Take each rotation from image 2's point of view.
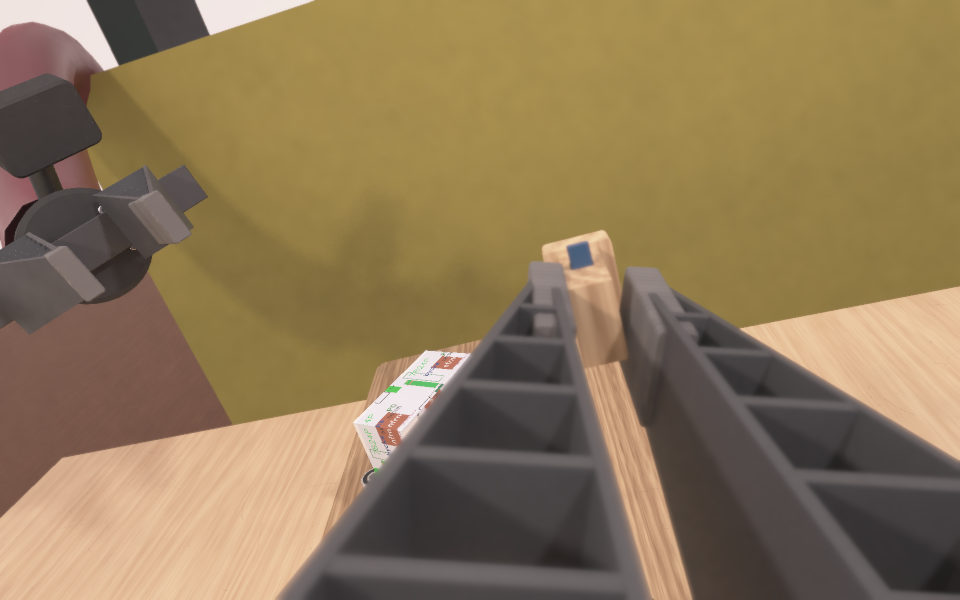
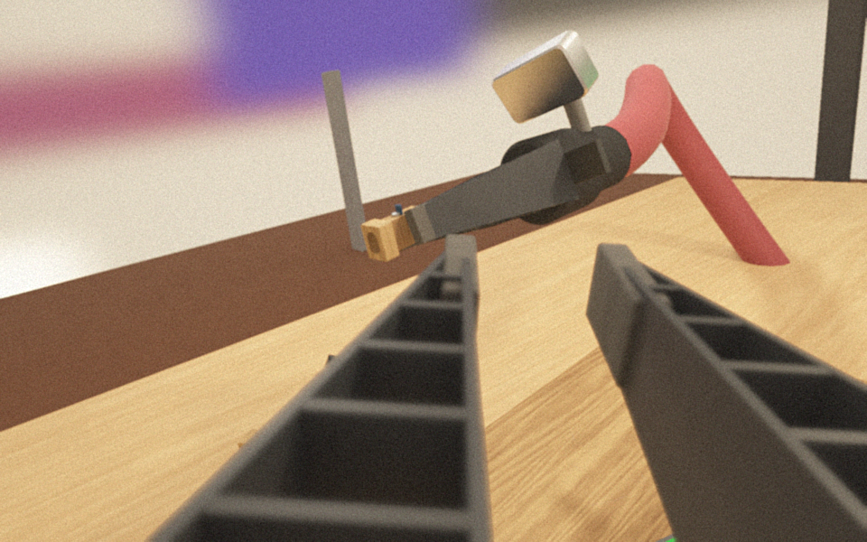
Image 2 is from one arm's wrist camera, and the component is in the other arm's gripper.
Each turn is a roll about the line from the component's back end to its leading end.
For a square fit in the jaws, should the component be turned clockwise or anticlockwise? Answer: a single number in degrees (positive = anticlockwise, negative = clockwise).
+18
